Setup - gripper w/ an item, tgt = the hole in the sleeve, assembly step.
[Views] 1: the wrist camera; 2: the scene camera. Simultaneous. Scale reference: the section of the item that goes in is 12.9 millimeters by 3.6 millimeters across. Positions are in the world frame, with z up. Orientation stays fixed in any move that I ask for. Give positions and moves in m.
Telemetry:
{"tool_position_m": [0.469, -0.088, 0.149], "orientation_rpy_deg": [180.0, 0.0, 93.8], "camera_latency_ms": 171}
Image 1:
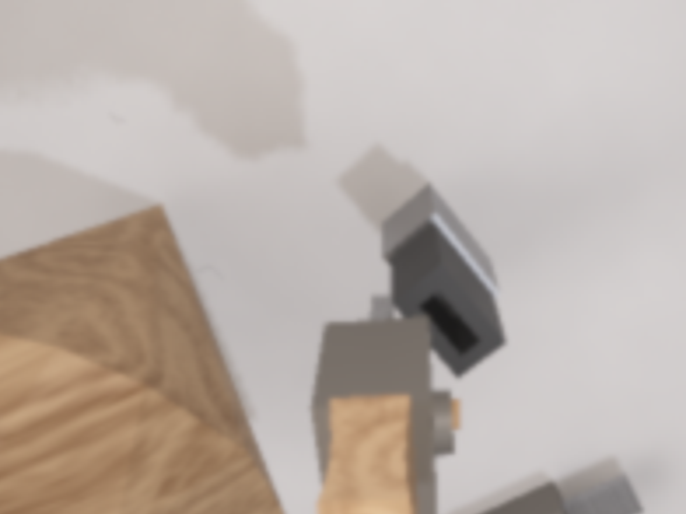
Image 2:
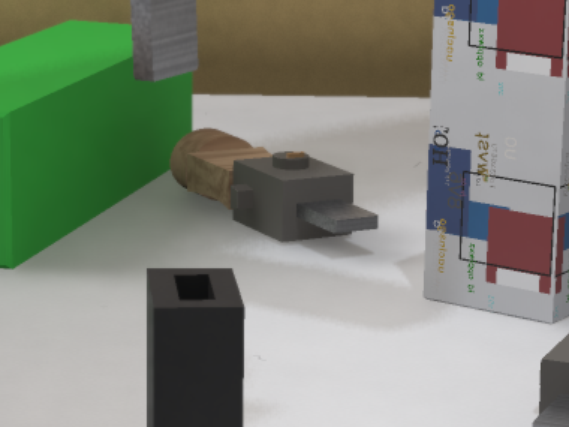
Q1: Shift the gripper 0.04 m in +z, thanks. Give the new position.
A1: [0.469, -0.088, 0.189]
